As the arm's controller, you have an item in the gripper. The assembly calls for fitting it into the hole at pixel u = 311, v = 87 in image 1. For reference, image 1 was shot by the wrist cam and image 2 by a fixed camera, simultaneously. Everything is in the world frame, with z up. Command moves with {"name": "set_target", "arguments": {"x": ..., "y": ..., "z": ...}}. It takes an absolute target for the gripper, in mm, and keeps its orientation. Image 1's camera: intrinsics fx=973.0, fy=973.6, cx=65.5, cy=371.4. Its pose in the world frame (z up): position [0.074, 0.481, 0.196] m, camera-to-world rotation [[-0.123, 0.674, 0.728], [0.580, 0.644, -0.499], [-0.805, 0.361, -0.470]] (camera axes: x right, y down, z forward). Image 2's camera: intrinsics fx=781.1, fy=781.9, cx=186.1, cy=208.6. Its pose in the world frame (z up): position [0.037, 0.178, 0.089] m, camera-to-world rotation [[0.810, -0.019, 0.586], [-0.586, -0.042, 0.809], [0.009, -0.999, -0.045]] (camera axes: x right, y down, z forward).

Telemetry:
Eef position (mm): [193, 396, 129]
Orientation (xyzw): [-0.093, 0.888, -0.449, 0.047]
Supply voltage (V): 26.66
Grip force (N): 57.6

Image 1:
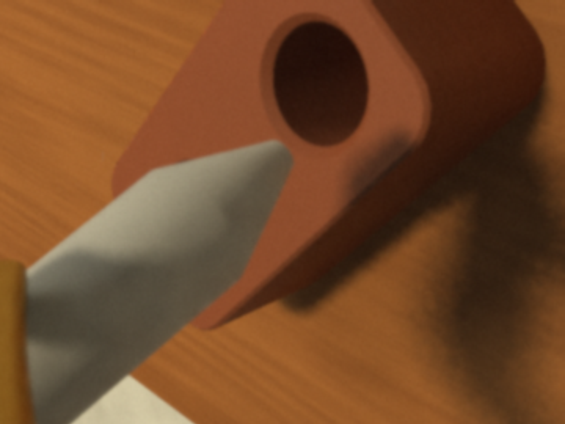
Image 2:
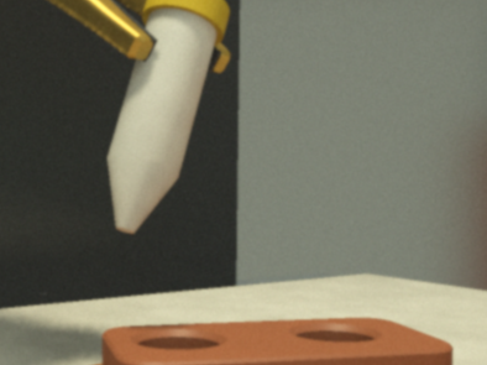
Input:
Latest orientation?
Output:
[-0.093, 0.888, -0.449, 0.047]
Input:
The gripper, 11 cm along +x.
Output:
{"name": "set_target", "arguments": {"x": 303, "y": 396, "z": 129}}
